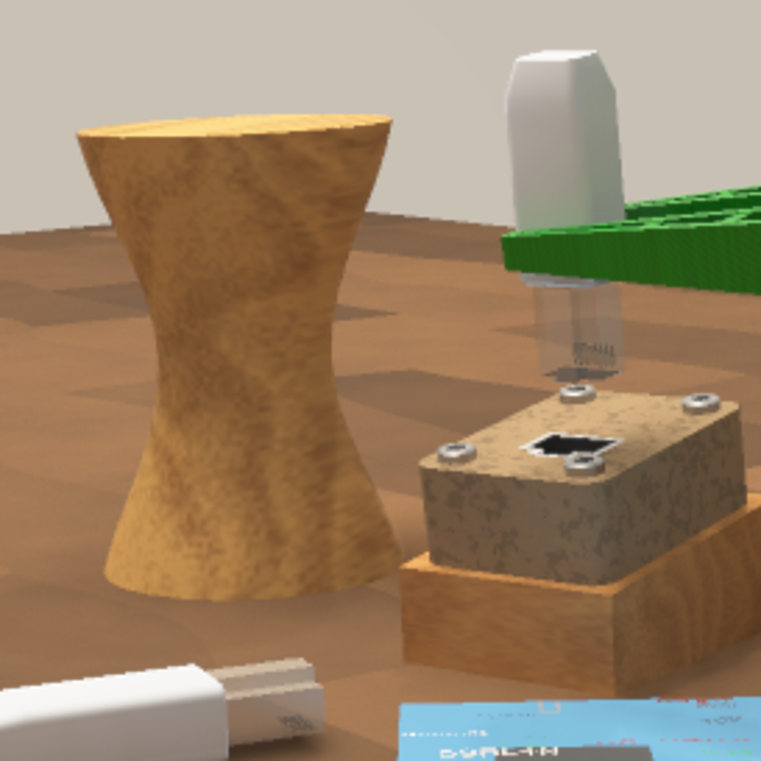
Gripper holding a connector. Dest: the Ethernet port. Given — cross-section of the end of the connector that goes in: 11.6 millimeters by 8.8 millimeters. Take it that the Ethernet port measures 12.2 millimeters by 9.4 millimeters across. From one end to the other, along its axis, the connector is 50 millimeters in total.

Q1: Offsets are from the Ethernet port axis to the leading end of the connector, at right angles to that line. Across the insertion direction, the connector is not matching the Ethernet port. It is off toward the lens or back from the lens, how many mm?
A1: Toward the lens, 3 mm.
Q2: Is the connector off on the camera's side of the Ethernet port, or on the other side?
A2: the camera's side
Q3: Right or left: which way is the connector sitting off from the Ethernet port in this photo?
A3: right
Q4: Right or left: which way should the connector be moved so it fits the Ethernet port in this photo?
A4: left
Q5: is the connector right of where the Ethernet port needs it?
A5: yes
